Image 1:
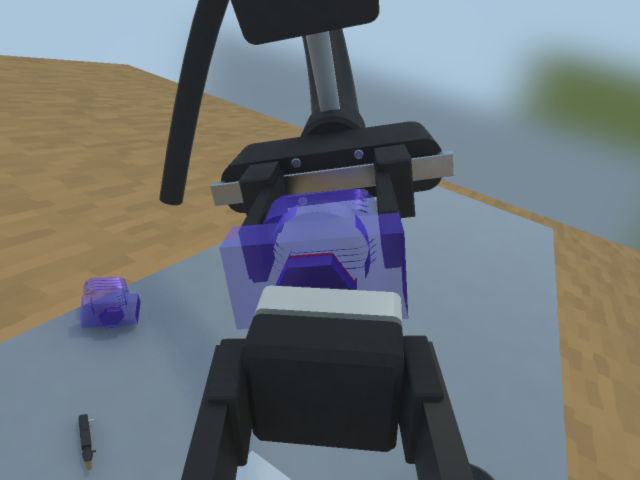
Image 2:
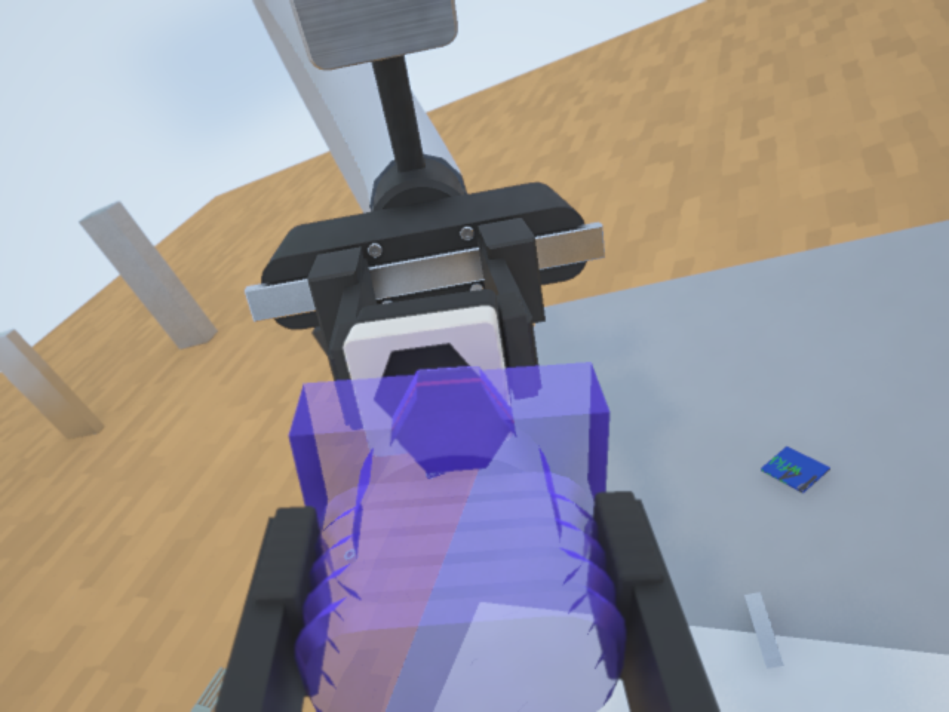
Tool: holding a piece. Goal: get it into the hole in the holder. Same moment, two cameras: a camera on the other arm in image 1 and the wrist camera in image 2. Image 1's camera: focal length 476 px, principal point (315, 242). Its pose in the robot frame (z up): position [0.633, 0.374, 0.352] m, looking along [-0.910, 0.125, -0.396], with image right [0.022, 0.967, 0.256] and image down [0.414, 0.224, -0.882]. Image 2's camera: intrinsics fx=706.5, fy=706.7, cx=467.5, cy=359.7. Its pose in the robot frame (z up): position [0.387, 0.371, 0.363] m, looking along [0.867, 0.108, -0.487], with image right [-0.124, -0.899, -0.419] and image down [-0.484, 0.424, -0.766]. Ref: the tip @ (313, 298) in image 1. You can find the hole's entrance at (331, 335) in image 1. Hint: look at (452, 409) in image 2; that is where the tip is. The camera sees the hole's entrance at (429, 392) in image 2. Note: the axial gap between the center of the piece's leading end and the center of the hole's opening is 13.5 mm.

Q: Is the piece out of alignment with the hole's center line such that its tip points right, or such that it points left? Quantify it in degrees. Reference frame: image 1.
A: right, 2 degrees
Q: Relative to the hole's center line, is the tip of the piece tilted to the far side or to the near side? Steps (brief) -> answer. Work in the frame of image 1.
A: Tip at (313, 298)
50 mm back along its center line: (322, 232)
If it were straight, that would be at (330, 219)
The difference has a component of 14.4 px to the far side
At about 2.26 px/mm, that's 14.4 / 2.26 = 6.4 mm
Its tail end leans asin(6.4 / 50) = 7° that way, so its tip points to the near side
Answer: near side
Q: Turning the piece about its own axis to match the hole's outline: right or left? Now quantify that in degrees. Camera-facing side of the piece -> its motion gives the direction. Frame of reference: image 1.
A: right, 6 degrees
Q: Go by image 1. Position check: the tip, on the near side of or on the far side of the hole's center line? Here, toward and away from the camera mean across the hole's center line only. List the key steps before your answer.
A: Image 1: tip at (313, 298), hole at (331, 335)
Image 2: tip at (452, 409), hole at (429, 392)
Let g be the gap along the axis, d the offset away from image 1's camera, and s the offset to the right in image 1
s ≈ -6.6 mm
In image 1 it looks 9.9 mm out along the axis: 0.67 g - 0.74 d - 0.03 s = 9.9
In image 2 it looks 2.8 mm out along the axis: 0.46 g + 0.78 d + 0.42 s = 2.8
Solving: g = 13.5 mm, d = -0.8 mm
Answer: near side
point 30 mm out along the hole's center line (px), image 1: (339, 273)
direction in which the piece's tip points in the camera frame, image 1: [-0.06, 0.40, -0.91]
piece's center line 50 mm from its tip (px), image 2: (460, 595)
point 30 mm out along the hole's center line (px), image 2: (416, 462)
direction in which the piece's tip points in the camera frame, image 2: [-0.04, -0.51, 0.86]
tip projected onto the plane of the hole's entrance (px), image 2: (455, 381)
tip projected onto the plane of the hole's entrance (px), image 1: (307, 328)
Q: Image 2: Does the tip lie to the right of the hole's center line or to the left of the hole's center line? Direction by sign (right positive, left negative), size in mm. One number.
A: 5.5
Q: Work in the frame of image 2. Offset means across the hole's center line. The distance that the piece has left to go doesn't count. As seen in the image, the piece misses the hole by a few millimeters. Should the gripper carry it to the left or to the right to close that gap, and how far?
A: To the left, 5.5 mm
